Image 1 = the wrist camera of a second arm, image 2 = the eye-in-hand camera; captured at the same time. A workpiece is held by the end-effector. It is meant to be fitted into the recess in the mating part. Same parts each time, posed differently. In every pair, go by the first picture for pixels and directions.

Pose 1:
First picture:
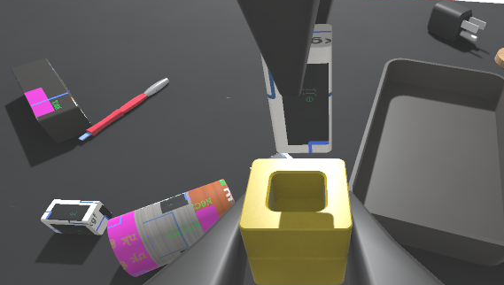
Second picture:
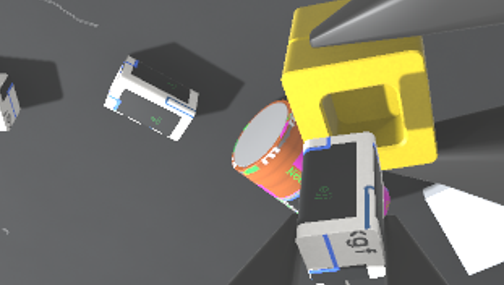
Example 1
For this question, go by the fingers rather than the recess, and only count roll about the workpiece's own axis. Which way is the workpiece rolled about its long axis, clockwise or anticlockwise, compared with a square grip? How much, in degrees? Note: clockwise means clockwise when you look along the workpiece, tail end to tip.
Anticlockwise, 10°

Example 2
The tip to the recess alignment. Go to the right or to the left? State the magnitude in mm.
Left, 3.0 mm

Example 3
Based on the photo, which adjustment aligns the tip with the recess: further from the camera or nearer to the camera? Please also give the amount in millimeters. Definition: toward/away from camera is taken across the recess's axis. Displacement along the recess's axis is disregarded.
Nearer, 3.8 mm
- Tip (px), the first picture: (305, 137)

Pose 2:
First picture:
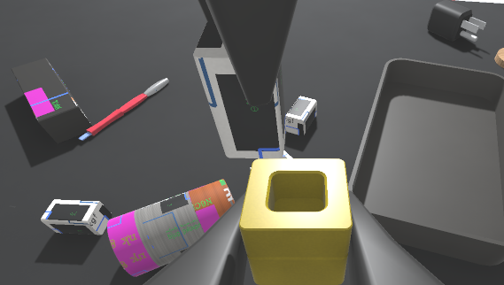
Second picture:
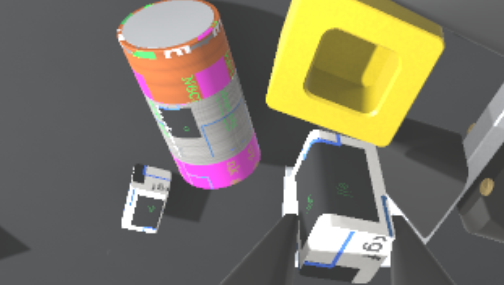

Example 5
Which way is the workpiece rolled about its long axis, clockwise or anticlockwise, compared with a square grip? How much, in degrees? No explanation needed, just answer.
Clockwise, 23°

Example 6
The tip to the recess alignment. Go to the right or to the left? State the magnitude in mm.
Right, 10.3 mm
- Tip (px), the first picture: (257, 138)
